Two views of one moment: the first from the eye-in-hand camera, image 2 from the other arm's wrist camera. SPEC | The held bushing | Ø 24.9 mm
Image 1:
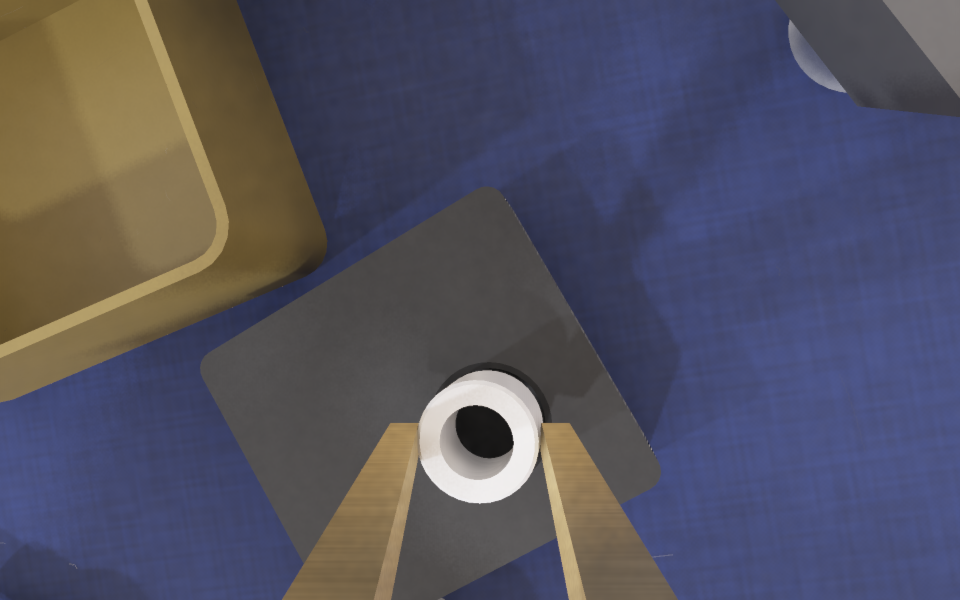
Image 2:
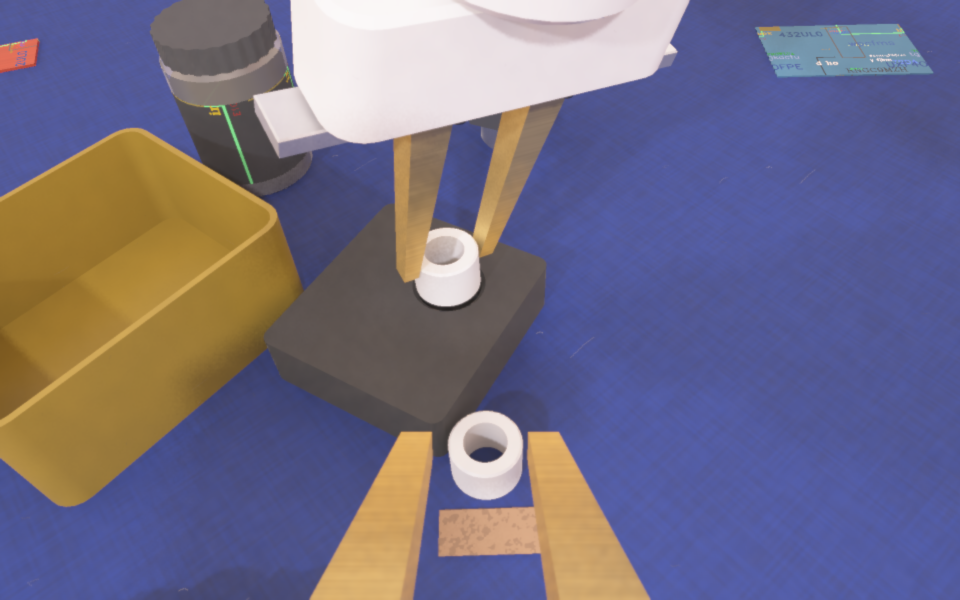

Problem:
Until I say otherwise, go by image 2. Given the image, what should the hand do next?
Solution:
It's lined up and straight, so slide it straight in.
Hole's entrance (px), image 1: [489, 424]
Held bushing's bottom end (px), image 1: [488, 425]
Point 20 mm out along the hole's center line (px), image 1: [477, 445]
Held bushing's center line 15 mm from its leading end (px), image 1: [478, 440]
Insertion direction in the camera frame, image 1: [0.14, -0.02, 0.99]
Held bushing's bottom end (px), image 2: [448, 281]
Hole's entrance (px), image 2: [448, 283]
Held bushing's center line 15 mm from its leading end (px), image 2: [444, 254]
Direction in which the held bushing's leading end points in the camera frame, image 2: [0.05, 0.64, 0.76]
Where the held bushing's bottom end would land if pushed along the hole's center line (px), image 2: [448, 283]
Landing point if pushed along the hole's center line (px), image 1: [488, 424]
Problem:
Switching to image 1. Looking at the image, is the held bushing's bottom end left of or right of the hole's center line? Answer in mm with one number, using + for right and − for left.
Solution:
0
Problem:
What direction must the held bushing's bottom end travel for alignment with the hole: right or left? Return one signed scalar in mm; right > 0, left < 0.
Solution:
0
